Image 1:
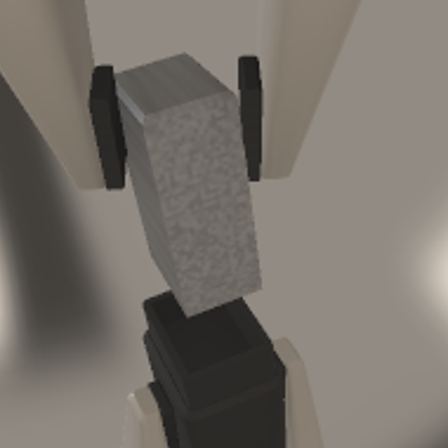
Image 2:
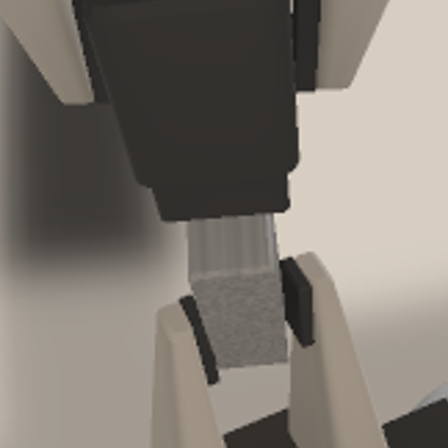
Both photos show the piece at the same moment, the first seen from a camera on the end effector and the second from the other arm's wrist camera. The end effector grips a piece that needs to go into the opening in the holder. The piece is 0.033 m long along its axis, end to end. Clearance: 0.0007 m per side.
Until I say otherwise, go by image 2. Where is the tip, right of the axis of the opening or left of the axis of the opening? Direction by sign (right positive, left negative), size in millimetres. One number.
-0.9

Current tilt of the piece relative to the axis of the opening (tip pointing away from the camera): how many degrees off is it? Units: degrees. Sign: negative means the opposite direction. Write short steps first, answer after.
Tip at (228, 221)
30 mm back along its center line: (249, 315)
If it were straight, that would be at (247, 325)
The difference has a component of 8.9 px farther from the camera
At about 5.04 px/mm, that's 8.9 / 5.04 = 1.8 mm
Its tail end leans asin(1.8 / 30) = 3° that way, so its tip points closer to the camera
Answer: -3

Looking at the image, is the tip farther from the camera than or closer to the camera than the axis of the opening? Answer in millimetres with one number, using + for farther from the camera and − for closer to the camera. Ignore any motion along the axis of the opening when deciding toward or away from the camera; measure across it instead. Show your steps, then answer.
Image 2: tip at (228, 221), opening at (223, 153)
Image 1: tip at (204, 274), opening at (205, 322)
Let g be the gap along the axis, d the offset away from image 2's camera, and s the offset to the right in image 2
s ≈ -0.9 mm
In image 2 it looks 9.7 mm out along the axis: 0.66 g - 0.75 d = 9.7
In image 1 it looks 7.4 mm out along the axis: 0.69 g + 0.72 d - 0.11 s = 7.4
Solving: g = 12.6 mm, d = -1.9 mm
Answer: -1.9

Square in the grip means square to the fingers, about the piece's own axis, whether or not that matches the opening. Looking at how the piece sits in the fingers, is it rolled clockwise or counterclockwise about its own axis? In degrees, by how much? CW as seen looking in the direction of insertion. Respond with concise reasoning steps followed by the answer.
Across its tip, its midline runs from (191, 226) to (265, 218)
Square in the fingers, that would run from (194, 236) to (262, 207)
So it's rolled about 21° counterclockwise
Answer: Counterclockwise, 21 deg

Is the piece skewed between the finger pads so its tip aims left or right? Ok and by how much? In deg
Left, 6 deg

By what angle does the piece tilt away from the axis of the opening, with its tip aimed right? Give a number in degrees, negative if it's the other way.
-1
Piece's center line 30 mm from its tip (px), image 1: (170, 103)
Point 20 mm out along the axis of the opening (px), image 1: (189, 232)
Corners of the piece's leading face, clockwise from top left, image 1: (157, 259), (217, 238), (256, 291), (190, 316)
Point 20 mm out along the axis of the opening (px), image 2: (238, 240)
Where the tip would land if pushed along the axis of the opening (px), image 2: (218, 165)
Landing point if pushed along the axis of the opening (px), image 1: (213, 328)

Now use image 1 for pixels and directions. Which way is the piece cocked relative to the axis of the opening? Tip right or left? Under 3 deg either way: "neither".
neither

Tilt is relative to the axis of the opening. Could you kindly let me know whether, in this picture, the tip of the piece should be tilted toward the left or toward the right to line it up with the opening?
The tip should be tilted toward the left.
